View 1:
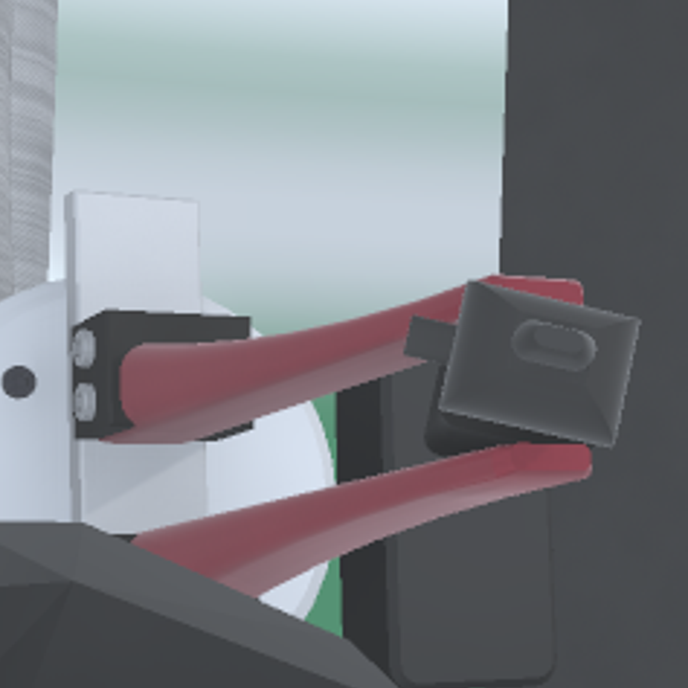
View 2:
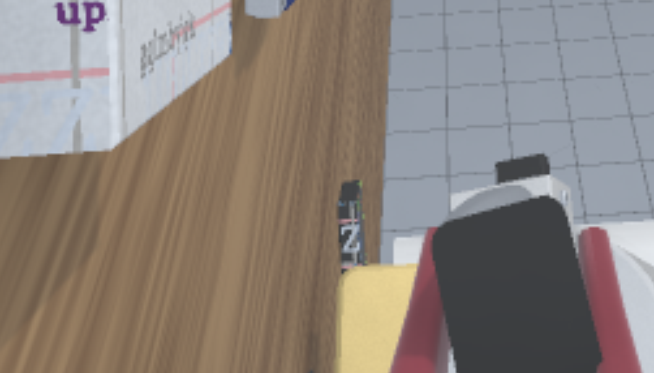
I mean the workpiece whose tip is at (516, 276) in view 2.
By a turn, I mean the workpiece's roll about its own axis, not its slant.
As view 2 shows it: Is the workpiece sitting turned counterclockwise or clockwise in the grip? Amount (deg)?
14.5° counterclockwise

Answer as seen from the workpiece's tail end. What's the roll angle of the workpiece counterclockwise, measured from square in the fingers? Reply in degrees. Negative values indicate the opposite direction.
14.5

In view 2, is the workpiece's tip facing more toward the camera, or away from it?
away

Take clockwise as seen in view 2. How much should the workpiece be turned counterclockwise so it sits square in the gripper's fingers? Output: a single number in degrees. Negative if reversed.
-14.5
